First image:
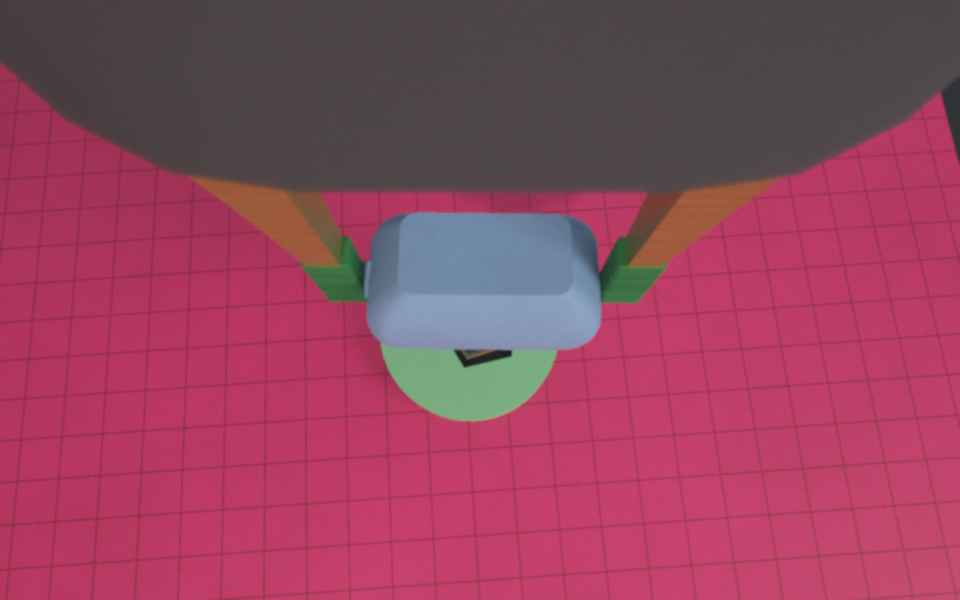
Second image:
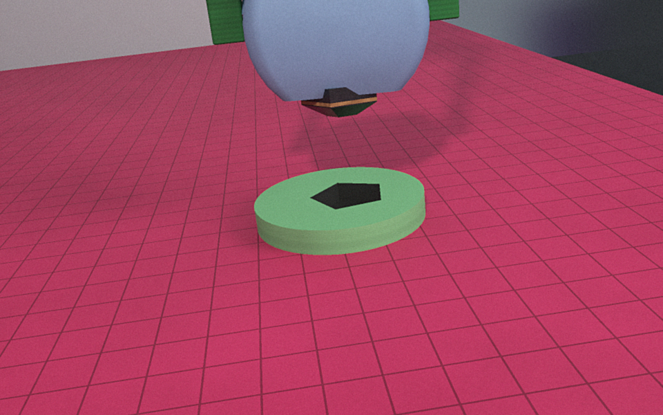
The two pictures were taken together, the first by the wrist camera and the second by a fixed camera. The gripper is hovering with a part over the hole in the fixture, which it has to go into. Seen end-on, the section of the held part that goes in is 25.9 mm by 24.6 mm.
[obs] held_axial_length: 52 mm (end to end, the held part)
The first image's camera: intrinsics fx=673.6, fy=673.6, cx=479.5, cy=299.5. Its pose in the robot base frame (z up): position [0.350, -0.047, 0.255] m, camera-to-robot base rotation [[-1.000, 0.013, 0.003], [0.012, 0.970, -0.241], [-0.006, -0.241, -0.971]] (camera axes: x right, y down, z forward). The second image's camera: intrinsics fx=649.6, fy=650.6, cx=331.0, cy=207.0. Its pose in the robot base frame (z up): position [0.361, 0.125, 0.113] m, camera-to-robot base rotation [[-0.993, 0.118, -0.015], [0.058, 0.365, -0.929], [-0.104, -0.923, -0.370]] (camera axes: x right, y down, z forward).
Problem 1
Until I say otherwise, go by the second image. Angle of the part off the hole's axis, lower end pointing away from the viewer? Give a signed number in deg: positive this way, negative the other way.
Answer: -4

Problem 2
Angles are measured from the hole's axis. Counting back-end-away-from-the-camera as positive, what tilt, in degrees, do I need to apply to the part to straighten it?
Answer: -4 degrees

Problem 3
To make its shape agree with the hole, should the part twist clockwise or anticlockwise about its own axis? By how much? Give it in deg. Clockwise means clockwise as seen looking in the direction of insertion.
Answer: 4° clockwise

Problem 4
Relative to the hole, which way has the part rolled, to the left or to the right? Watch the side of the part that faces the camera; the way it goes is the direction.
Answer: right

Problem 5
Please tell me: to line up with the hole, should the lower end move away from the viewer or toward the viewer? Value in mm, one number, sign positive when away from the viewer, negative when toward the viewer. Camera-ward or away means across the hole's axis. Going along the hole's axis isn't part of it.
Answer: 3

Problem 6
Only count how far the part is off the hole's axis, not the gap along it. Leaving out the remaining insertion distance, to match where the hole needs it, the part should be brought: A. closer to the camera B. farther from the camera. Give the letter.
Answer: B

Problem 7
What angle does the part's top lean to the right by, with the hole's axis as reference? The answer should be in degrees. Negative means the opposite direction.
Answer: 1

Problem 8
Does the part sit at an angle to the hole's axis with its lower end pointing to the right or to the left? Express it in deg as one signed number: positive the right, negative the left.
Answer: -1
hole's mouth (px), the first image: (480, 330)
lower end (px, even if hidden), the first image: (482, 319)
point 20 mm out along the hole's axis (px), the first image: (479, 317)
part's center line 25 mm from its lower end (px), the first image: (483, 292)
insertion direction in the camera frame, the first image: [0.01, 0.24, 0.97]
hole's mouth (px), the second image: (348, 194)
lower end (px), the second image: (343, 114)
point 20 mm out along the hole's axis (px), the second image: (343, 140)
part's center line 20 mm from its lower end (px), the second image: (337, 53)
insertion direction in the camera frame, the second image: [0.10, 0.92, 0.37]
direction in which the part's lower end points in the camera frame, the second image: [0.09, 0.95, 0.30]
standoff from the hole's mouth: 30 mm
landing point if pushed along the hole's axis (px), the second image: (351, 197)
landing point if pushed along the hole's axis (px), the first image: (482, 338)

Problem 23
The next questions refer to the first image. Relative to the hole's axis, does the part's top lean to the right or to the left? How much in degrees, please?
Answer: 1° right
